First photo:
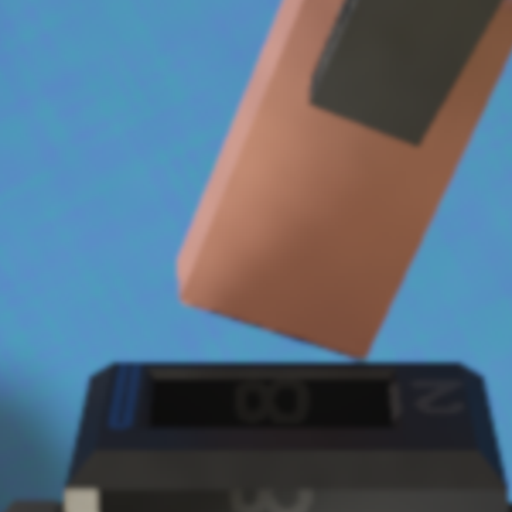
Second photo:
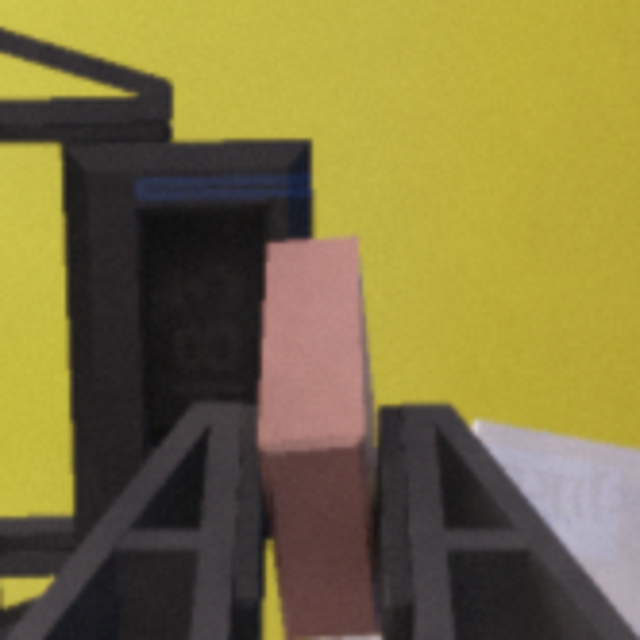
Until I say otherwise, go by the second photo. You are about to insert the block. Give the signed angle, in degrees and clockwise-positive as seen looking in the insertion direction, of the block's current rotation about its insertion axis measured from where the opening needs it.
-5°
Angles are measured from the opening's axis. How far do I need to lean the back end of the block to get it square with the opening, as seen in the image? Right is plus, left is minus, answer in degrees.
3°
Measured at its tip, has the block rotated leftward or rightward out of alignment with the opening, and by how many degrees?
Rightward, 3°
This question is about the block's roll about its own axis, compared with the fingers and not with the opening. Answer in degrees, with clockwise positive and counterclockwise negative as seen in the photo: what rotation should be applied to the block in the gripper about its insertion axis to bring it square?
+6°
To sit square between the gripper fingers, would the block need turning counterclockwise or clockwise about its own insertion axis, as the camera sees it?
Clockwise
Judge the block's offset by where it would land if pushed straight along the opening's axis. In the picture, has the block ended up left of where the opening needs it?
No
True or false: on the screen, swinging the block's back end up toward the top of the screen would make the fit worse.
False
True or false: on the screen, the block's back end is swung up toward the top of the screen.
False
